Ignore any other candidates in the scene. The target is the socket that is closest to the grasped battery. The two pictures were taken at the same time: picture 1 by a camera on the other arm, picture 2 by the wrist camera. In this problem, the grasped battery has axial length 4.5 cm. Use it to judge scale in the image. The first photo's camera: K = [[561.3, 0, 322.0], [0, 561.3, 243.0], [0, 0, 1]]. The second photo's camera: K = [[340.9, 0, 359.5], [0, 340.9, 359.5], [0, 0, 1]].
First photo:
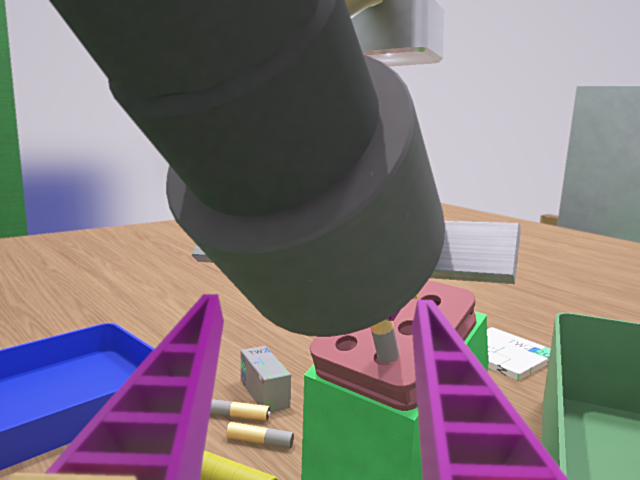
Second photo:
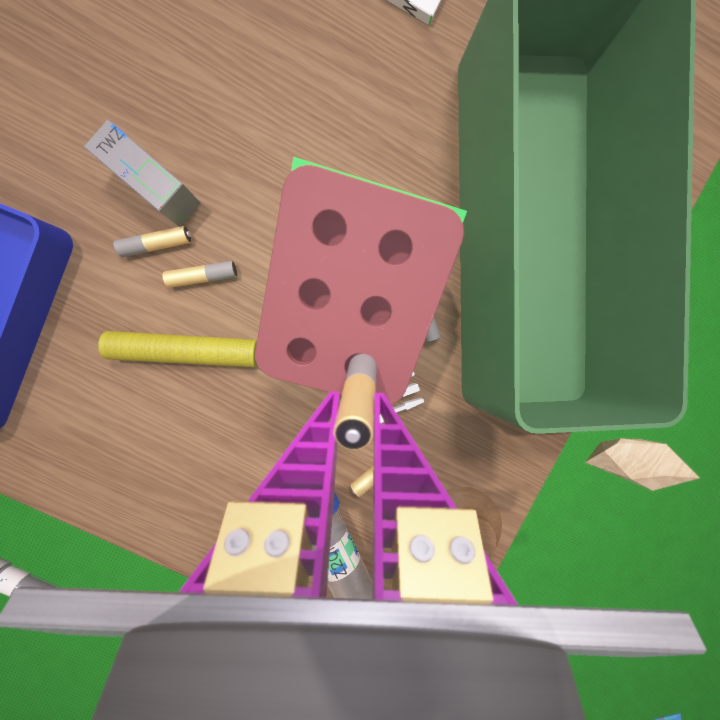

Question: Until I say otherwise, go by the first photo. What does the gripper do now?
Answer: Swing the grasped battery's rear end 2° right, pivoting on its leading end. Shift the grasped battery 1.6 mm left. Then push it straight in.
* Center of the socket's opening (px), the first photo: (385, 356)
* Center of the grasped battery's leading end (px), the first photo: (388, 355)
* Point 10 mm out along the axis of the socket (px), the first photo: (382, 340)
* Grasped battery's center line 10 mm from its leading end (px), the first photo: (384, 339)
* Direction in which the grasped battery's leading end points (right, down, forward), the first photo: [0.23, 0.84, 0.49]
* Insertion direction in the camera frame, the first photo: [0.19, 0.84, 0.51]
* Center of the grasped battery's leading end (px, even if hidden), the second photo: (362, 366)
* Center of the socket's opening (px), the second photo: (359, 367)
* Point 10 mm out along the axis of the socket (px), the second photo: (358, 378)
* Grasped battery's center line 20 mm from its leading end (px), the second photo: (359, 391)
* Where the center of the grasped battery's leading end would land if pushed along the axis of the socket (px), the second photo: (362, 366)
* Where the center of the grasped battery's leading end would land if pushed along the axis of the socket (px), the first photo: (388, 356)
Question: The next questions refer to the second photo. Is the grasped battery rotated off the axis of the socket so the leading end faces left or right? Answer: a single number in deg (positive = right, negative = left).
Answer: +2
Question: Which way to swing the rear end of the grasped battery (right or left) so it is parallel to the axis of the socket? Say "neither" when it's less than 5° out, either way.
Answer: neither
